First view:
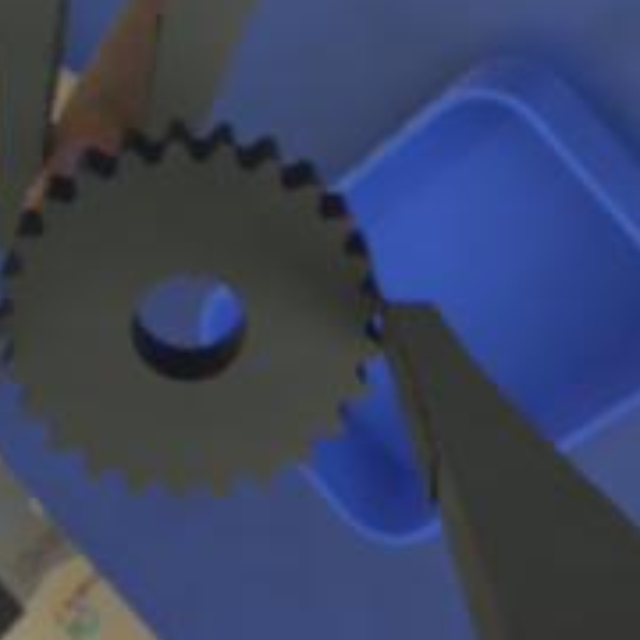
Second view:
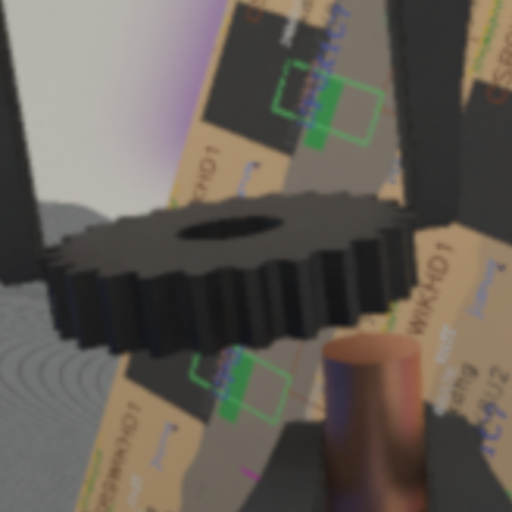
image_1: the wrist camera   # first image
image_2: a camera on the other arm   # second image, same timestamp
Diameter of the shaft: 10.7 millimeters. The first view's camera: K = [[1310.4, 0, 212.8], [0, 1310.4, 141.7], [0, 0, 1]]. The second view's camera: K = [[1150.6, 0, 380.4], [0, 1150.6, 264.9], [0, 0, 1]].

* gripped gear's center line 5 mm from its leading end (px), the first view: (188, 317)
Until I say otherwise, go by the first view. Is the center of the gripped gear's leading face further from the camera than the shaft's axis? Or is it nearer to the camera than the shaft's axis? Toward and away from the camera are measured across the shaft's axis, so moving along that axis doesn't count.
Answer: further
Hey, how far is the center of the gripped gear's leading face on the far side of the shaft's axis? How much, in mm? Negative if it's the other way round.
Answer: 2.5
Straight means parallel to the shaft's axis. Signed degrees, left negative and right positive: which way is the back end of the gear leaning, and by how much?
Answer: +3°
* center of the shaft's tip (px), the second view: (371, 347)
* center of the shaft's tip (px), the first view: (69, 223)
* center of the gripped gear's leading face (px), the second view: (239, 298)
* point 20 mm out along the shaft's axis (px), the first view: (38, 296)
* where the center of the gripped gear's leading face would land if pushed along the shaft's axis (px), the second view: (242, 341)
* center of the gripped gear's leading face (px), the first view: (189, 297)
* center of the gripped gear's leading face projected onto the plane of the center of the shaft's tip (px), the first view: (191, 279)
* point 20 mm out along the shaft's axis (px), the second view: (362, 161)
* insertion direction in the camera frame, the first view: [0.04, -0.29, 0.96]
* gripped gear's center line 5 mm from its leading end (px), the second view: (233, 253)
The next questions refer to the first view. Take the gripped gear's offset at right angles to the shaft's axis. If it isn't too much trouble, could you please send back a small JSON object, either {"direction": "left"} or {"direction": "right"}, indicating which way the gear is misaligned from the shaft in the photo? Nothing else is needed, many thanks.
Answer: {"direction": "right"}
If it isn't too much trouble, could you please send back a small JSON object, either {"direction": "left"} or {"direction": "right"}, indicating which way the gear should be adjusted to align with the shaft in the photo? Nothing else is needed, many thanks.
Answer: {"direction": "left"}
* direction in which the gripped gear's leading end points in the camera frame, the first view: [-0.01, -0.29, 0.96]
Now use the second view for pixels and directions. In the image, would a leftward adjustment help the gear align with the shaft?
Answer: No
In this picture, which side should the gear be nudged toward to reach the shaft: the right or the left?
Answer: It should be nudged toward the right.
